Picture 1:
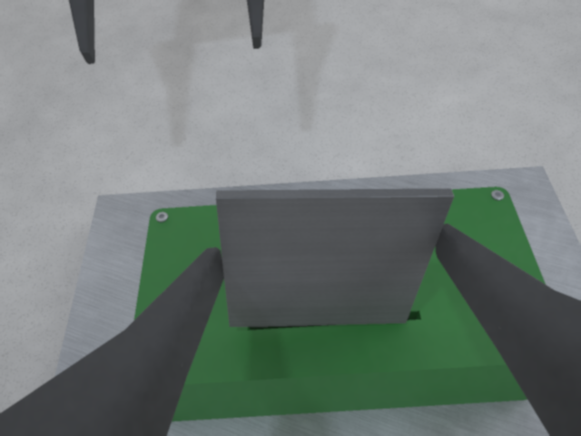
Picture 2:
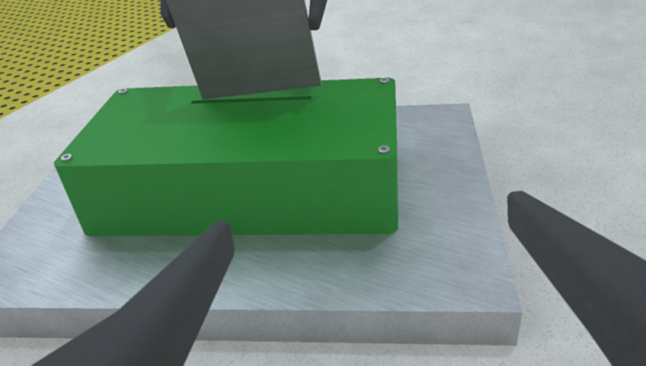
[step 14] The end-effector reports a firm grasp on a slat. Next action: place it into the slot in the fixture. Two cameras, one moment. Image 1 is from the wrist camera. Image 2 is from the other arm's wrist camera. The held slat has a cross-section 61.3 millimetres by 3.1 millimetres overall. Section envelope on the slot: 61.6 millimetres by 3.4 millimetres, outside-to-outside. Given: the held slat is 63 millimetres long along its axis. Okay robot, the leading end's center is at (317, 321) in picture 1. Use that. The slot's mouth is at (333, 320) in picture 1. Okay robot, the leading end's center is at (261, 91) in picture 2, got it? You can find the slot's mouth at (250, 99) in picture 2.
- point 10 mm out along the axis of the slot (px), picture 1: (334, 307)
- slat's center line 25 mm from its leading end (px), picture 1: (323, 279)
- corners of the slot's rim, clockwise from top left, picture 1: (247, 321), (419, 310), (421, 319), (247, 330)
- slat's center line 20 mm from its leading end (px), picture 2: (250, 55)
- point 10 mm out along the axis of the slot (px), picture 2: (247, 81)
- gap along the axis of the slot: 3.6 mm
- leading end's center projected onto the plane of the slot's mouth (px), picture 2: (262, 97)
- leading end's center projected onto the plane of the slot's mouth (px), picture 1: (318, 326)
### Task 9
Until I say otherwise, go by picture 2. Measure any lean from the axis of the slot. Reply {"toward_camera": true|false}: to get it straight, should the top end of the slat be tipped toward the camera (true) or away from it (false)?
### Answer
{"toward_camera": false}
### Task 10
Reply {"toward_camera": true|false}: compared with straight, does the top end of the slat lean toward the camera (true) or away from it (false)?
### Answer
{"toward_camera": true}
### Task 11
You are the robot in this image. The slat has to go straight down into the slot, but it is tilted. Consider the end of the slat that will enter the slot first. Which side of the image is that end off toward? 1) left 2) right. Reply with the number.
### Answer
2
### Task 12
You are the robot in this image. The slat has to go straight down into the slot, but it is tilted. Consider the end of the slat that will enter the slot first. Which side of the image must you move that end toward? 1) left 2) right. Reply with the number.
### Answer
1
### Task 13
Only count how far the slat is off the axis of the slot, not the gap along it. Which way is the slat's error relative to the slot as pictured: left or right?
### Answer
Right
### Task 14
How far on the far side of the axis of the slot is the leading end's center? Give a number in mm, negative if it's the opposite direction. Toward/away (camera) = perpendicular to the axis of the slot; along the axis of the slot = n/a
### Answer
0.1
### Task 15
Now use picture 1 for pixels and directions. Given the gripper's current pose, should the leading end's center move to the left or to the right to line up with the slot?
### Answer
right
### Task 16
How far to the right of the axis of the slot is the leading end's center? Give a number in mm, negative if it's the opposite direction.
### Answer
-5.6
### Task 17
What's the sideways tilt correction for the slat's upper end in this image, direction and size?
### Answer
Left, 4°
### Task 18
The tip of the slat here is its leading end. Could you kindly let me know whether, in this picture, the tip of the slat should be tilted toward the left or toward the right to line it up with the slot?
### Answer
The tip should be tilted toward the right.
